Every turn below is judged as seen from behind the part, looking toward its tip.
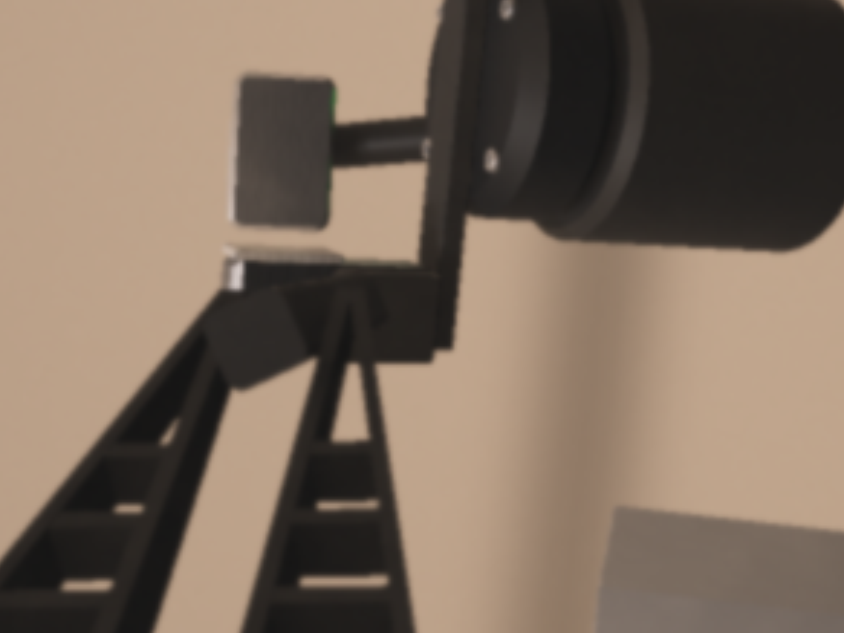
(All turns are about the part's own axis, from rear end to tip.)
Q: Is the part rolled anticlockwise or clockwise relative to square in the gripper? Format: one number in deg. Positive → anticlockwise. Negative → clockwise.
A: 24
